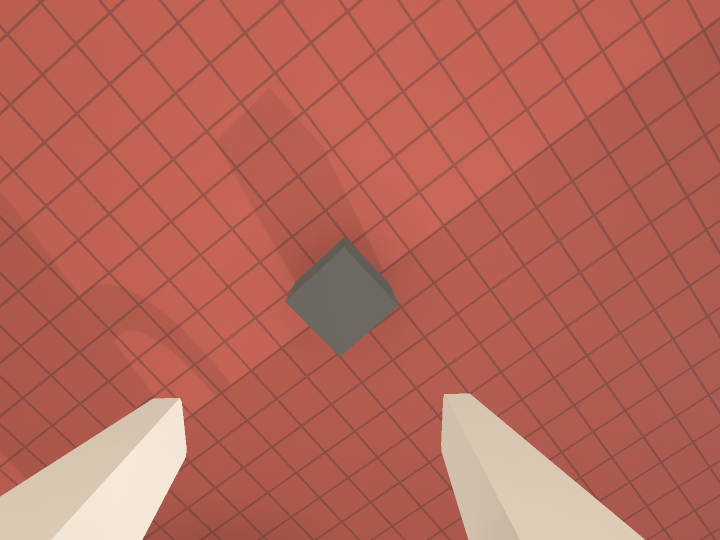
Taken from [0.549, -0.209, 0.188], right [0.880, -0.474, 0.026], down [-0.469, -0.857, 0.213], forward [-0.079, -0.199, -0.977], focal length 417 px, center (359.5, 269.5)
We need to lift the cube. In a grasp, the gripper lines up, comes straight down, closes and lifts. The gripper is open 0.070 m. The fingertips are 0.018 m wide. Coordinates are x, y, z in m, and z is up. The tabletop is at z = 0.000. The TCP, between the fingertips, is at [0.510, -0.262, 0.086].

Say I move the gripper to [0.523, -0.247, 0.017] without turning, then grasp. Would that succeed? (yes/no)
yes

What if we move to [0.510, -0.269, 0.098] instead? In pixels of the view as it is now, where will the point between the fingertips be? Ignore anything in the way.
[325, 474]

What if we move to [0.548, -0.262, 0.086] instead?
[438, 360]
